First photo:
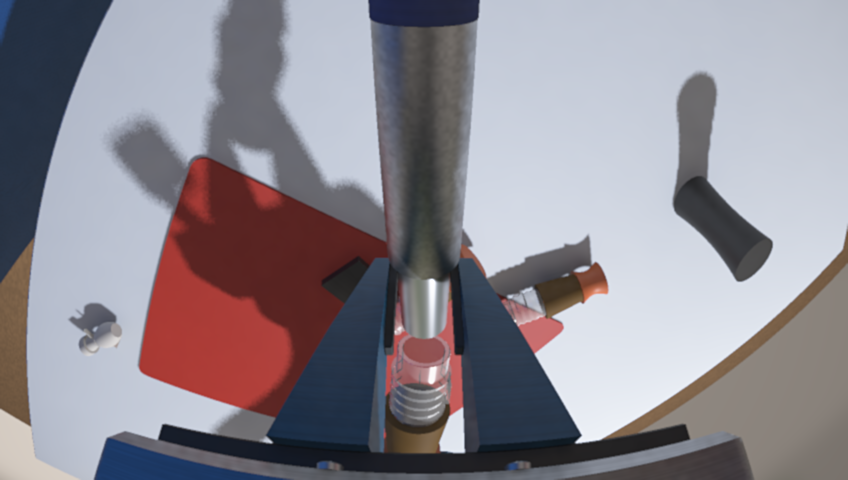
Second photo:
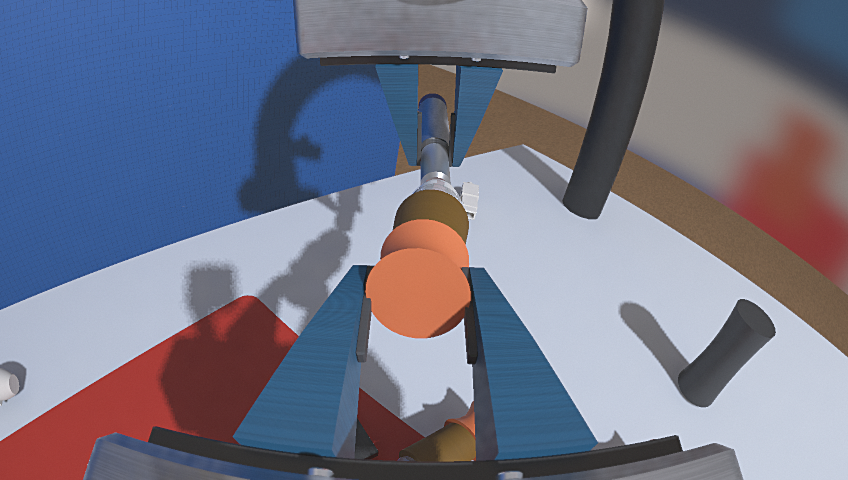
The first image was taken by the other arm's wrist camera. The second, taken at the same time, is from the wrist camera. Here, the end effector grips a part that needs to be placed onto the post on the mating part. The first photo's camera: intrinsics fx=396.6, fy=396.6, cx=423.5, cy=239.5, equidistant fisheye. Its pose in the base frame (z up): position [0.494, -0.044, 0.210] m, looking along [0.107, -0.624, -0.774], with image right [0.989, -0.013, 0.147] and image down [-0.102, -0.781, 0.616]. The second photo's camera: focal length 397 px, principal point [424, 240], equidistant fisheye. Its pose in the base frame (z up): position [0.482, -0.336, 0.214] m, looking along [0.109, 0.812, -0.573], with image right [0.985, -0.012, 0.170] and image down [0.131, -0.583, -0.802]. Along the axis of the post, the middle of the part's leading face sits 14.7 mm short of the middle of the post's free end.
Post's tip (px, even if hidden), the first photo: [423, 322]
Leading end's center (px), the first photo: [424, 348]
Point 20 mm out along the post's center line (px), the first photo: [423, 350]
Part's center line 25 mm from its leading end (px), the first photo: [418, 391]
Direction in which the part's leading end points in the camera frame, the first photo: [0.09, -0.89, -0.44]
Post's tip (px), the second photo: [435, 186]
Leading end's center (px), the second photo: [436, 199]
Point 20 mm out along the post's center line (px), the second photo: [436, 209]
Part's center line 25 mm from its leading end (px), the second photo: [433, 216]
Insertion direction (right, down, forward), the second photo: [0.00, -0.66, 0.75]
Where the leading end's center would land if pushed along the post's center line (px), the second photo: [435, 183]
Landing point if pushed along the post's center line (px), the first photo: [424, 328]

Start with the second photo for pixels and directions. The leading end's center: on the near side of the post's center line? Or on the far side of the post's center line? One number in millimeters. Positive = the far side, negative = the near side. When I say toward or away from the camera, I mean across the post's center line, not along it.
-2

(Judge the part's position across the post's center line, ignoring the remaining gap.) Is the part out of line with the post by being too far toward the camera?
Yes

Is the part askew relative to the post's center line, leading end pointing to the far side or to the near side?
Far side

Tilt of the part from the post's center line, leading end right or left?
Right

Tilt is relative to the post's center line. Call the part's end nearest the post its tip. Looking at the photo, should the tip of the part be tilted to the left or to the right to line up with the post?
To the left.

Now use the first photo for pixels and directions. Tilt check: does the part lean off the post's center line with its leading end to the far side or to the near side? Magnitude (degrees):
18° to the far side

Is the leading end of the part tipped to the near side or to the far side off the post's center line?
Far side
